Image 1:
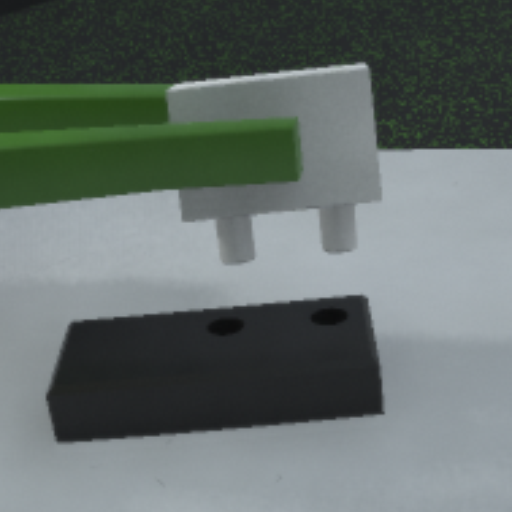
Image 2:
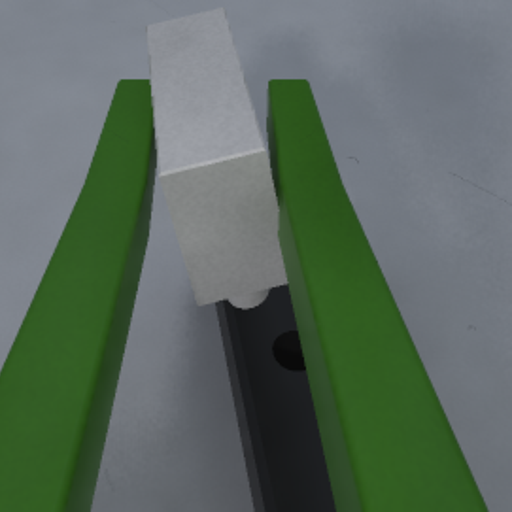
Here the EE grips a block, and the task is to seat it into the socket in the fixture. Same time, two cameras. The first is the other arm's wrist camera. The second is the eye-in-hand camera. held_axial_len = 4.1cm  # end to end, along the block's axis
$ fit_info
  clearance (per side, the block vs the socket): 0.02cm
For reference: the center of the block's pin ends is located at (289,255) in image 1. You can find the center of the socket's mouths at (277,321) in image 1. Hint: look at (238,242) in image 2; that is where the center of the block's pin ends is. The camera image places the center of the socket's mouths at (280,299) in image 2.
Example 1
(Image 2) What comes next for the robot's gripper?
Tilt the block's rear end 11 deg right and 4 deg away from the camera, pivoting on its bottom. Shift the block 8.9 mm right and 2.1 mm towards the camera. Then push it straight in.
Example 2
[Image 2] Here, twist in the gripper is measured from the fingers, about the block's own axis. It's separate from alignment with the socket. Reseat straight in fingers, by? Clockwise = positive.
+7°
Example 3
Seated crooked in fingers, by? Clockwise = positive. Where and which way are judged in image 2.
-7°
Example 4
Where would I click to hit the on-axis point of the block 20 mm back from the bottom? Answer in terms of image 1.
(279,168)
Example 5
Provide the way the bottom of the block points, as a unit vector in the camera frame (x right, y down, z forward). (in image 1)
[0.09, 0.98, 0.18]
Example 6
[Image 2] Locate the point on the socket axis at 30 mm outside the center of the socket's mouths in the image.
(286,182)
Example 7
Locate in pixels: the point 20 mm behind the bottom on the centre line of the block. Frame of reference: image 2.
(219,167)
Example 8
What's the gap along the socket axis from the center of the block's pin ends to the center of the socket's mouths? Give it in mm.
12.4 mm
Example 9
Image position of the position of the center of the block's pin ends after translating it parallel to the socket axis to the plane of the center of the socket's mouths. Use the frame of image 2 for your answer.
(237,288)
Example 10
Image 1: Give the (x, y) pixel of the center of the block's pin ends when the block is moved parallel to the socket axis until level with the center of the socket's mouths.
(294,304)
